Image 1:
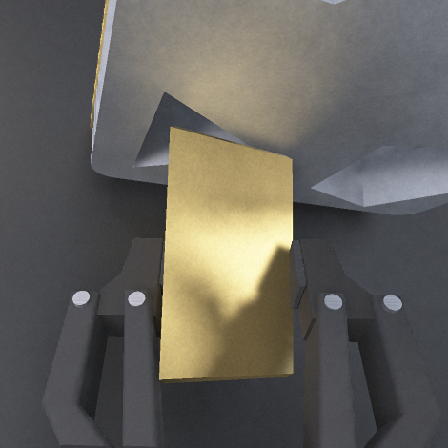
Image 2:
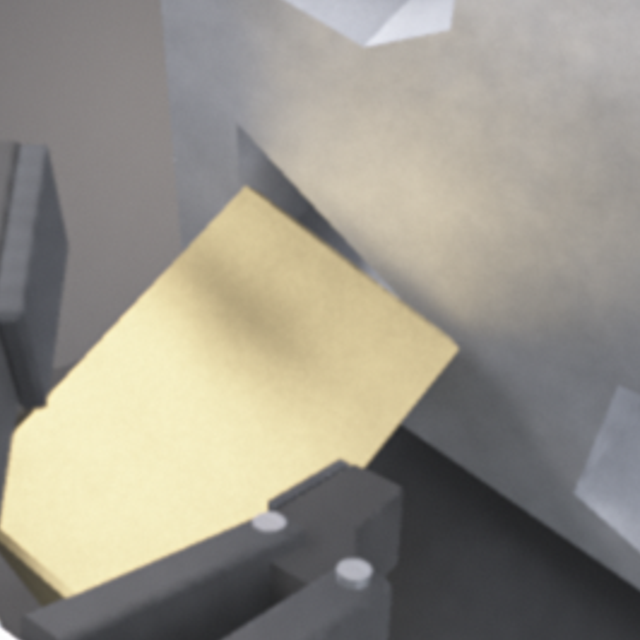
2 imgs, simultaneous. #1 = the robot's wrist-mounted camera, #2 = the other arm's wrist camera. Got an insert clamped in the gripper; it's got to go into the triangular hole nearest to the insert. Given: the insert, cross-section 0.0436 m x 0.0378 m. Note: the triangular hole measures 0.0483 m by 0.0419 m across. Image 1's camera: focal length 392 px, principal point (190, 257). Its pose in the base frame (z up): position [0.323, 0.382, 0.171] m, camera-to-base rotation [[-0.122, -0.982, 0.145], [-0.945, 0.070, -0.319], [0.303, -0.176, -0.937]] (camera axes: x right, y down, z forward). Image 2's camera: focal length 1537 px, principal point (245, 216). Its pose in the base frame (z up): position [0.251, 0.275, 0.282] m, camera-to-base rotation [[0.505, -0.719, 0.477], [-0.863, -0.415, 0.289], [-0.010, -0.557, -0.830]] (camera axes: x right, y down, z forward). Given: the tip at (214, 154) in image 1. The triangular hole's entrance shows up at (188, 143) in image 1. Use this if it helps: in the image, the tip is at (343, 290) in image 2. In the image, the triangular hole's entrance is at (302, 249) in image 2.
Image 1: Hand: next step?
Tilt the insert's rear end 2.7° nearer to the camera, pivoting on its tip. Roll it 20.4° clockwise, as seen from its rear end. Shift the insert 8.5 mm to the left and 5.2 mm nearer to the camera. Then slide it straight in.
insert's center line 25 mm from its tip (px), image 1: (213, 229)
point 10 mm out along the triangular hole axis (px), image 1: (188, 173)
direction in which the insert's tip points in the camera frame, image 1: [0.03, -0.99, 0.14]
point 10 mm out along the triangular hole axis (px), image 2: (266, 288)
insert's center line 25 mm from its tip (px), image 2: (251, 397)
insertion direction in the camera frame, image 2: [0.63, -0.65, 0.43]
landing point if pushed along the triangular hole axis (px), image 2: (347, 286)
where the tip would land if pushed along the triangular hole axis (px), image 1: (215, 151)
